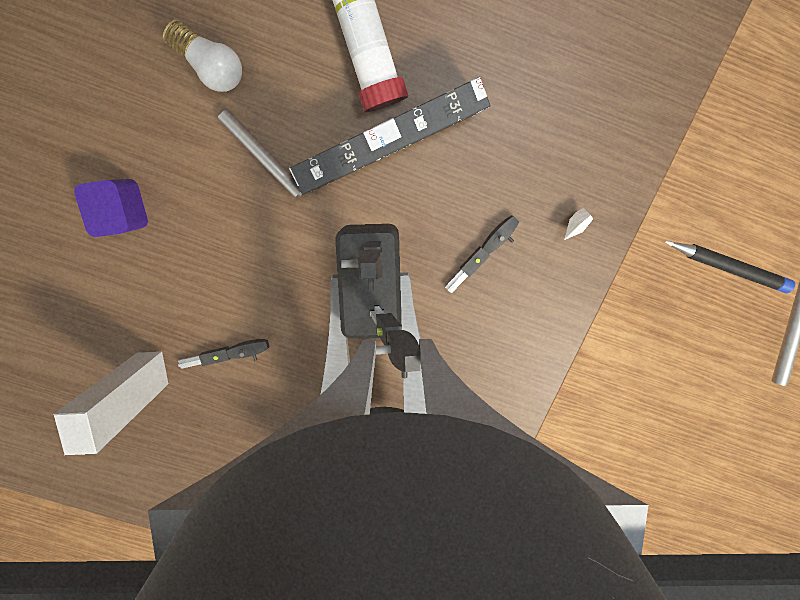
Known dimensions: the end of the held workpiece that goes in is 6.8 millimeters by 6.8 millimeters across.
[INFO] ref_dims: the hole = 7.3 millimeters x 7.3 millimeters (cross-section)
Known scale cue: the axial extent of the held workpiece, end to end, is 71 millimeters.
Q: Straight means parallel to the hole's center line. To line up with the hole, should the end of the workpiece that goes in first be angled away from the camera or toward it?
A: toward
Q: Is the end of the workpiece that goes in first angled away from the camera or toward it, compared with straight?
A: away
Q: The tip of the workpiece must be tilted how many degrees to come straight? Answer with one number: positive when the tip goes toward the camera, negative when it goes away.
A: +2°
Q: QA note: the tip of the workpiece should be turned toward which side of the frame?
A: Right
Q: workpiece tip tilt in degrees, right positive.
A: -13
